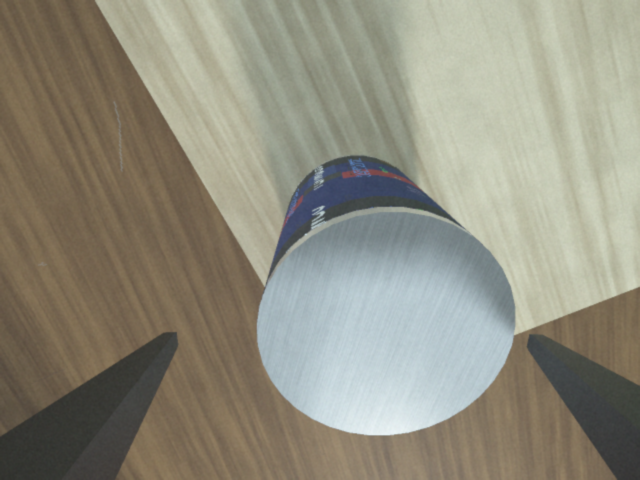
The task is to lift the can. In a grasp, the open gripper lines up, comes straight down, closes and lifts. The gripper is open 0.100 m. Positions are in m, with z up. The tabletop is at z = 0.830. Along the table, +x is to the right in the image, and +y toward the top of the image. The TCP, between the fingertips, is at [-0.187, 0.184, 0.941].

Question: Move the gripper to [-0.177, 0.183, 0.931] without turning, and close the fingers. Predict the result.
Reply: It's held firmly, and lifts cleanly.
